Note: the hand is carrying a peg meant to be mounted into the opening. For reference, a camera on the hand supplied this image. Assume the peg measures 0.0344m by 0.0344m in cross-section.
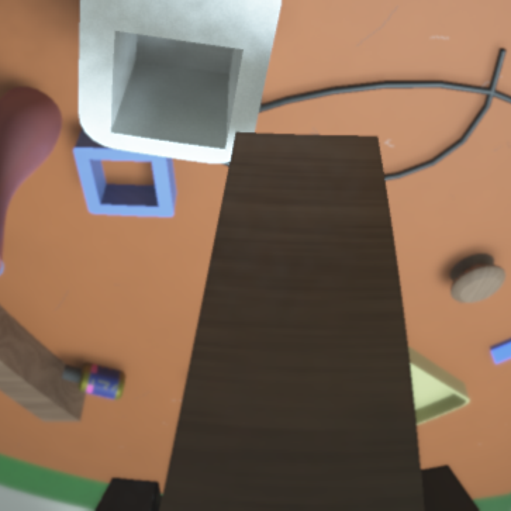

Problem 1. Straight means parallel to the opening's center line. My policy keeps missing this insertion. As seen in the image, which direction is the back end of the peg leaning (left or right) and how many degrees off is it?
Left, 6 degrees
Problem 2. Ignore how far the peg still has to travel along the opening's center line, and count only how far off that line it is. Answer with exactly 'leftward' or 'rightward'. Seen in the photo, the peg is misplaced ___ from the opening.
rightward
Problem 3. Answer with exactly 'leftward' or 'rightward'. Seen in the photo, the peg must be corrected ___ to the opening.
leftward
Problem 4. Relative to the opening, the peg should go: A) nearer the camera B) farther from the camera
A
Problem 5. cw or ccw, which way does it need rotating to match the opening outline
cw
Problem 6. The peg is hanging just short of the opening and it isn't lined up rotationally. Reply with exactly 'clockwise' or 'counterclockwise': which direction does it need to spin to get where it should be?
clockwise
